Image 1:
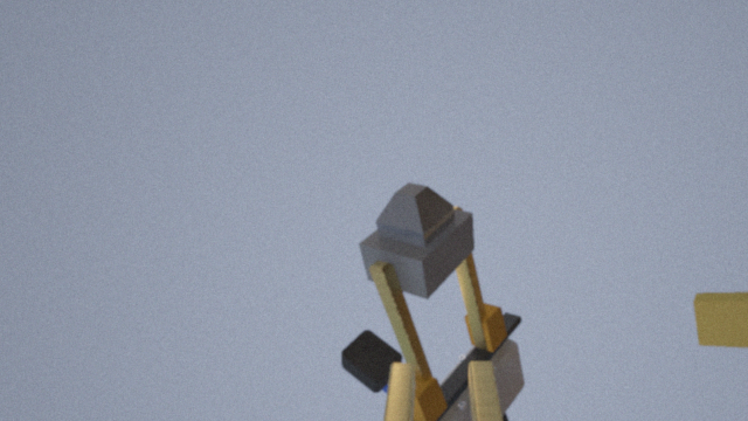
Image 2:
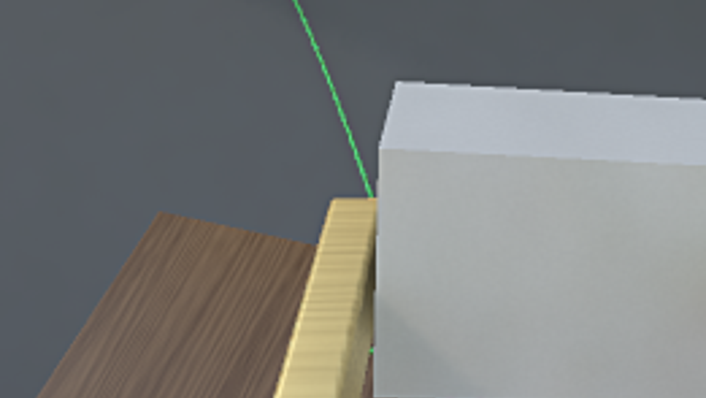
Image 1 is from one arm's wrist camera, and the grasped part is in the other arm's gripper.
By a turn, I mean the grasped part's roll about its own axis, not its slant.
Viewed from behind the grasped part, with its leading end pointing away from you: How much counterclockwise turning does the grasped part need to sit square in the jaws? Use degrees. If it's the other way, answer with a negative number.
5.8
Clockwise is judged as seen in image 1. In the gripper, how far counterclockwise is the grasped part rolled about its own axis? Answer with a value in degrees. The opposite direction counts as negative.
5.8
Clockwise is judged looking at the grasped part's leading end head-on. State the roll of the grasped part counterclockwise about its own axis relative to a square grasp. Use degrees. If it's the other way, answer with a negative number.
5.8
